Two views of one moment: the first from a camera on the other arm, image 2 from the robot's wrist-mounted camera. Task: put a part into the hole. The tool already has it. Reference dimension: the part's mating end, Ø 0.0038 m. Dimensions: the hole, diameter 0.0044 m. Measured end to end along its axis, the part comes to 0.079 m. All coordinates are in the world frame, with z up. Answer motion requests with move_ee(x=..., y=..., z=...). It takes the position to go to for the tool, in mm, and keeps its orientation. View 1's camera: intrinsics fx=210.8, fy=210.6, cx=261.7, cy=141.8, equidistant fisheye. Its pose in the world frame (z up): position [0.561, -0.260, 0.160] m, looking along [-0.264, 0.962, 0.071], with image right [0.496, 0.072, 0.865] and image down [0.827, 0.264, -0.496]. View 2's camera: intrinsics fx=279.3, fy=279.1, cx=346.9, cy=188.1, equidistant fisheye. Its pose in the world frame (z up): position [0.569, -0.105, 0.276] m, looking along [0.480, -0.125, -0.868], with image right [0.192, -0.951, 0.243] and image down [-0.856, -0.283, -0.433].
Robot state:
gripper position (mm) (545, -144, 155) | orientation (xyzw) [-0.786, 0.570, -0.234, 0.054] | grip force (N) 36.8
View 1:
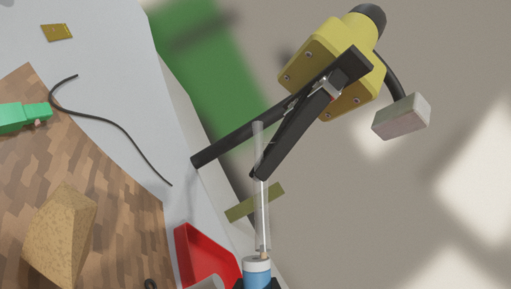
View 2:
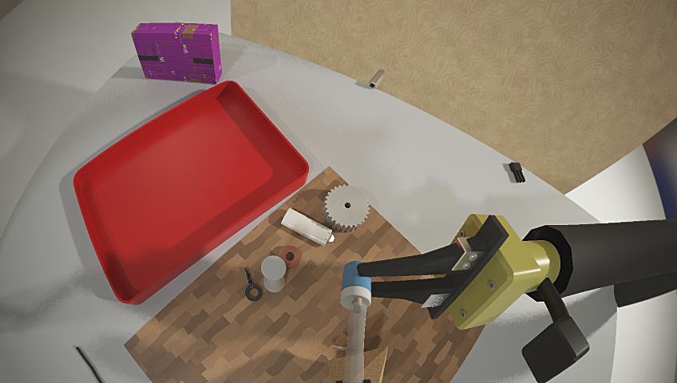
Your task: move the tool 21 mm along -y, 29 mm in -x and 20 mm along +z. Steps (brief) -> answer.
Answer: Now at (545, -144, 155)
Move by (-29, -21, 20)
x: 545 - 29 = 516
y: -144 - 21 = -165
z: 155 + 20 = 175
So: move_ee(x=516, y=-165, z=175)
